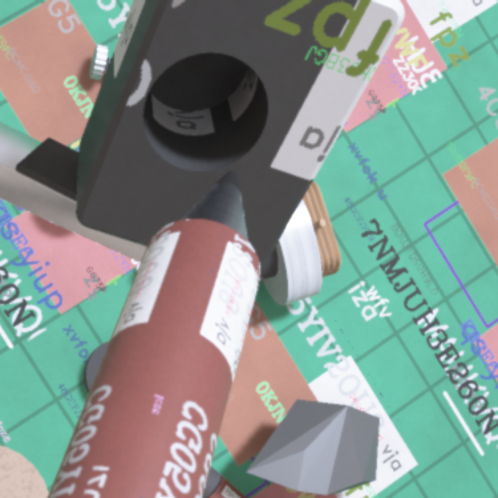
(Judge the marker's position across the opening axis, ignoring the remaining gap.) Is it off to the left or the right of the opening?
right

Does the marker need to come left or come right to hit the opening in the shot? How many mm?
Left, 2 mm

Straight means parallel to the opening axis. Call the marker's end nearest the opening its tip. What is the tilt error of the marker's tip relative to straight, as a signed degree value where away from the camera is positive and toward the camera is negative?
-3°

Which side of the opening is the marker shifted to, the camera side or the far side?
The far side, 9 mm.

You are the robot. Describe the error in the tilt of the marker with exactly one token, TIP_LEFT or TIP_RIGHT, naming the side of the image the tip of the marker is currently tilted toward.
TIP_RIGHT

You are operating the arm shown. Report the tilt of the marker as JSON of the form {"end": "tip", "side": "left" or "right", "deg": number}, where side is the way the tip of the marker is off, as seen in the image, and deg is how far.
{"end": "tip", "side": "right", "deg": 17}

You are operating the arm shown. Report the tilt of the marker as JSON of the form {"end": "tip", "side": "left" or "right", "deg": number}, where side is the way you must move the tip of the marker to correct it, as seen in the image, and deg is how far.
{"end": "tip", "side": "left", "deg": 17}
